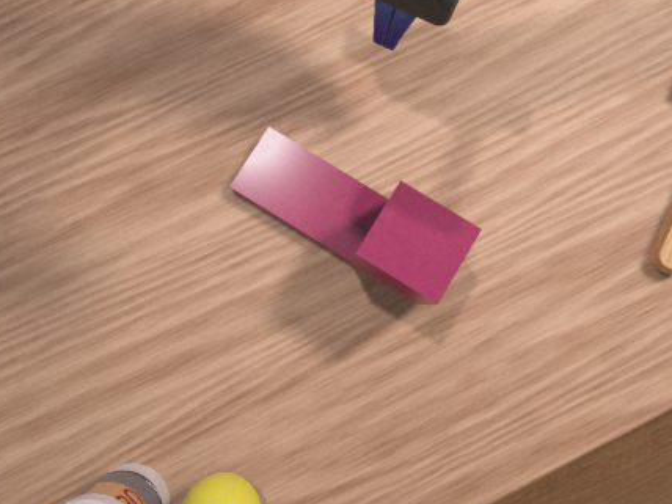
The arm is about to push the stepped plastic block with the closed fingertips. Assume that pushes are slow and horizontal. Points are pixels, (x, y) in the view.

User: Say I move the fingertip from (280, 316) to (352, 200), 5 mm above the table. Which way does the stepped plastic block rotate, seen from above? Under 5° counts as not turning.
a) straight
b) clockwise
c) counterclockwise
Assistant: b
